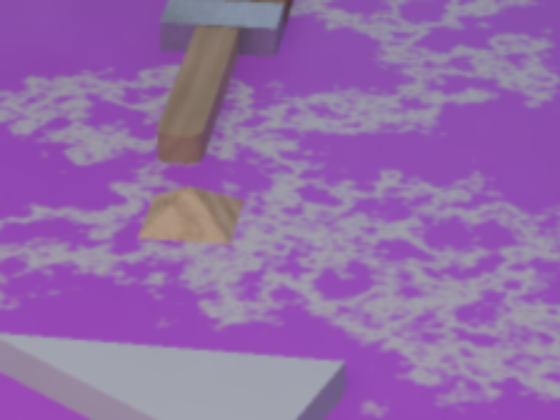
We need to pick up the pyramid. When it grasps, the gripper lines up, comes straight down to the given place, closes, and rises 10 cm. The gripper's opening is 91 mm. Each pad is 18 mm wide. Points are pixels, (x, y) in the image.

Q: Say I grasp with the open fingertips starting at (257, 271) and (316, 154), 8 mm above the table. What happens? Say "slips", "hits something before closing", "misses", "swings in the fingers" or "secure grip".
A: misses
